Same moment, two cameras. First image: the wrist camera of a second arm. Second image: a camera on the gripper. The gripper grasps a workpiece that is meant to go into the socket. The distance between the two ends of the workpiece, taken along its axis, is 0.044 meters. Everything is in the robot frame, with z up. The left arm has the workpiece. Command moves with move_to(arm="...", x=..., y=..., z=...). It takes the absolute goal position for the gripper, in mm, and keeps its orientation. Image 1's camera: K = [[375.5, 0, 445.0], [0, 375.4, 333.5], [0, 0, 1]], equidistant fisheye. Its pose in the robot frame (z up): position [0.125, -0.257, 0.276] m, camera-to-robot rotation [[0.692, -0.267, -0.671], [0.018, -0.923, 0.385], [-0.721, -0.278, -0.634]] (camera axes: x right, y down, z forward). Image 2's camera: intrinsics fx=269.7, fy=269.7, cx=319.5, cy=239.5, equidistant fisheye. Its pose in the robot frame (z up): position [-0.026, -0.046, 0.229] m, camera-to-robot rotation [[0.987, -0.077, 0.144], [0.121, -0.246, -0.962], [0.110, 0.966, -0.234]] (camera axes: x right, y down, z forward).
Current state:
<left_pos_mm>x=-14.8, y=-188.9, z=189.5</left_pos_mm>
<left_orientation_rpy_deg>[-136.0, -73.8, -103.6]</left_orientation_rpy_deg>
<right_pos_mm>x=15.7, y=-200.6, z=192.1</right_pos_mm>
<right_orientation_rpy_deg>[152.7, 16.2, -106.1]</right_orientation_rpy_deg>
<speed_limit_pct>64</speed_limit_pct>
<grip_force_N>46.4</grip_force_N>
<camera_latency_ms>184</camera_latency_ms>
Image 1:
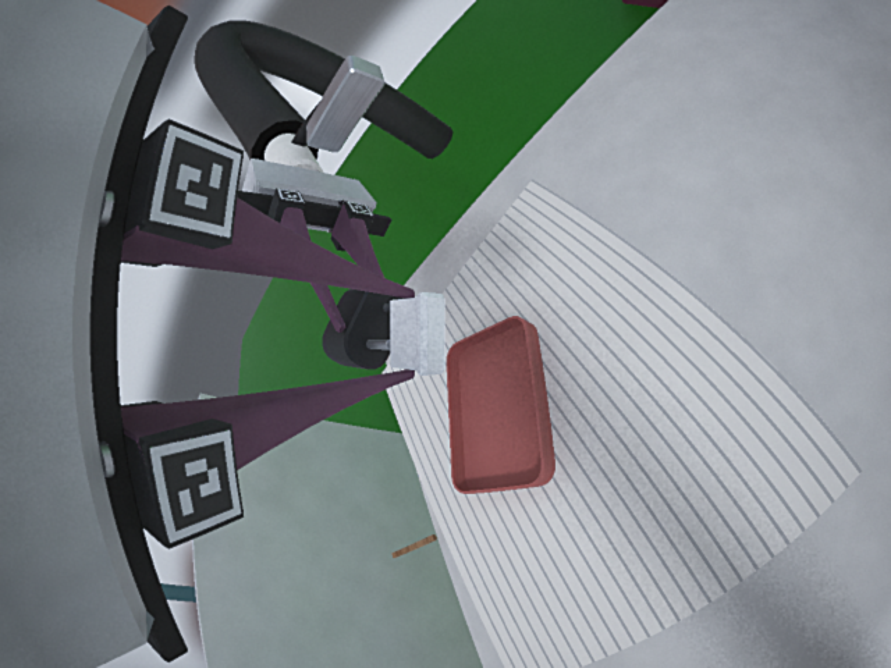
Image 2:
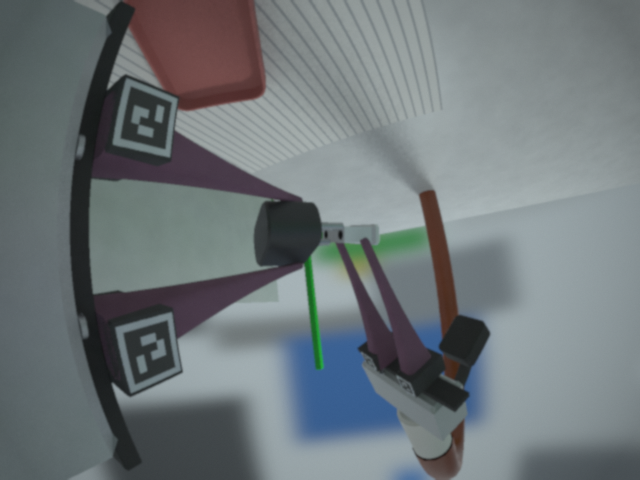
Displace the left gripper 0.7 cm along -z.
move_to(arm="left", x=-14.8, y=-188.9, z=182.5)
